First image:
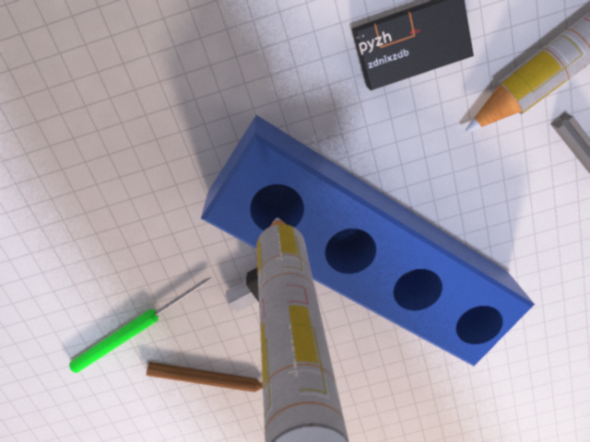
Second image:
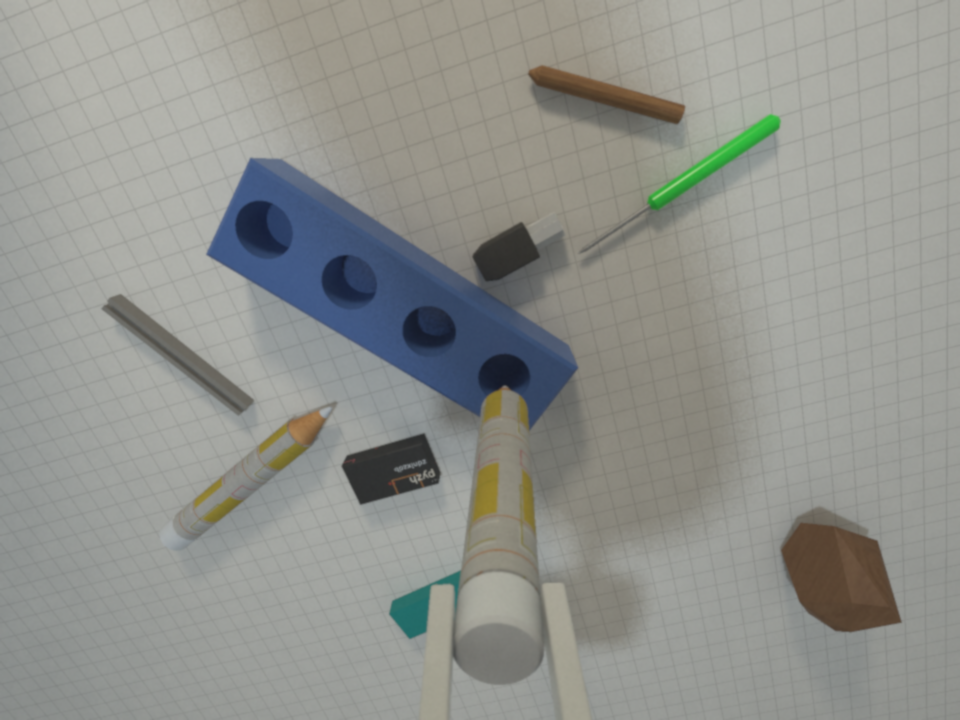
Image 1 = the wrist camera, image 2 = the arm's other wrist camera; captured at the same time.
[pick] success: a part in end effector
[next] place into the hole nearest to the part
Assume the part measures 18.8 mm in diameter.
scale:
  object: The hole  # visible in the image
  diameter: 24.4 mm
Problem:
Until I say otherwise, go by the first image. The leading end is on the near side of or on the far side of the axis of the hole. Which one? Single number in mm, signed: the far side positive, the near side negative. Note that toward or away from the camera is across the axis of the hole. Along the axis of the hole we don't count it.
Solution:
0.0
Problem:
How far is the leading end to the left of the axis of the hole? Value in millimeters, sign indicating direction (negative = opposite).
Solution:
0.1
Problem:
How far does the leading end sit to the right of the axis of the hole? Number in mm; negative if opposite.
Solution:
-0.1
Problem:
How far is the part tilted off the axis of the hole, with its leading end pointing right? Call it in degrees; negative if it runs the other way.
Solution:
-2
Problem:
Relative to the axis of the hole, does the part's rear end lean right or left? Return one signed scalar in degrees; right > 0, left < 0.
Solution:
2
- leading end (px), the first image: [277, 219]
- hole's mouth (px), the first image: [277, 209]
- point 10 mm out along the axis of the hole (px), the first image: [277, 218]
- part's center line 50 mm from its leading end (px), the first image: [285, 282]
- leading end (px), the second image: [505, 387]
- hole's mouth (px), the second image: [504, 378]
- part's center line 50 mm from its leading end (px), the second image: [503, 443]
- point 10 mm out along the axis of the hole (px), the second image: [504, 386]
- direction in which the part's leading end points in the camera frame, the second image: [0.05, -0.34, 0.94]
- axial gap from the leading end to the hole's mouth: 11.1 mm
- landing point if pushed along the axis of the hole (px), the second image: [504, 378]
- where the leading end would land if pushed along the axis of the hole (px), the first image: [276, 209]
